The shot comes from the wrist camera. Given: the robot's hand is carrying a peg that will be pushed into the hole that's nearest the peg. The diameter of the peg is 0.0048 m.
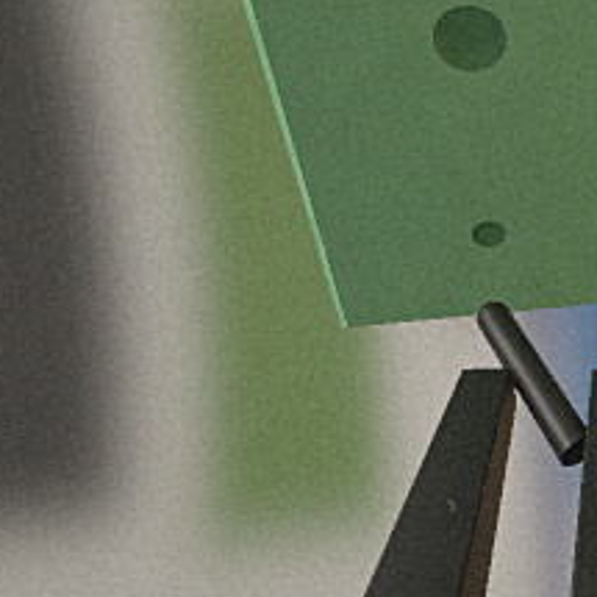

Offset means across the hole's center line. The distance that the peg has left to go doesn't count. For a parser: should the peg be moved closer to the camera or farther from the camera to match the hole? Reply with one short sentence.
It should be moved closer to the camera.
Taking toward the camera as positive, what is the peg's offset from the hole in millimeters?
-5.8 mm
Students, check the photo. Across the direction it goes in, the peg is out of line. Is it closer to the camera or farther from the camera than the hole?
Farther
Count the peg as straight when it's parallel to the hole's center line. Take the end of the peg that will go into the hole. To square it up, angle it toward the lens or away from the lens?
Toward the lens
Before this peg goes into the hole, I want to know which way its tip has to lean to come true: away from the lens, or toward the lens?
Toward the lens
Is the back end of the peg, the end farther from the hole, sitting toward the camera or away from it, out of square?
Toward the camera
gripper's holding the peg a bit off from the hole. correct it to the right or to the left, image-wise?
to the right
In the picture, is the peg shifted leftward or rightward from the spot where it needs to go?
It's shifted leftward.
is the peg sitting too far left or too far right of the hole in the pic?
too far left
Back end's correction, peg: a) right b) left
b
